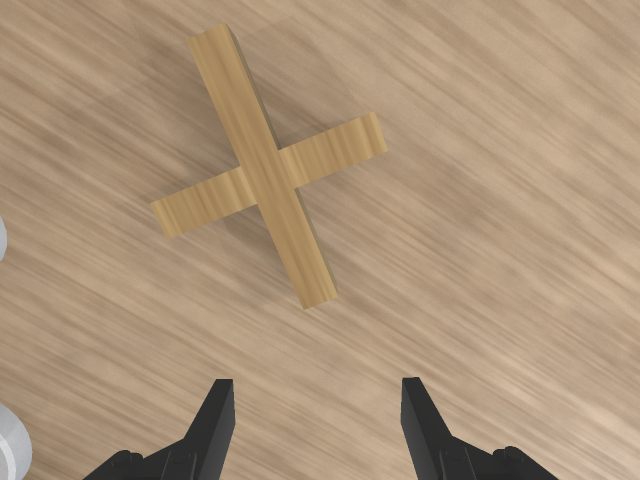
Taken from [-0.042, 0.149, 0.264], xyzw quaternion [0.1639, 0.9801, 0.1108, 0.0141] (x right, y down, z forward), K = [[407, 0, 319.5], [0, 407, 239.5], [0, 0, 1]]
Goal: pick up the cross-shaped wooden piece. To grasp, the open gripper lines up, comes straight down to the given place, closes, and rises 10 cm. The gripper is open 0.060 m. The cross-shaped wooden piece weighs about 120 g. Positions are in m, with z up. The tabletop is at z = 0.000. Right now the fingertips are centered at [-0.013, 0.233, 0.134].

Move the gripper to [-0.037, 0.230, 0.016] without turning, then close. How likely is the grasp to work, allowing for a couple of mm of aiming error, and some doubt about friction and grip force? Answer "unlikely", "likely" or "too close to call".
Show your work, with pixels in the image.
Open fingertips: [303, 273] and [397, 272]
Their height above the table: 0.016 m
Way in: a finger hits the cross-shaped wooden piece at [296, 294].
Answer: unlikely
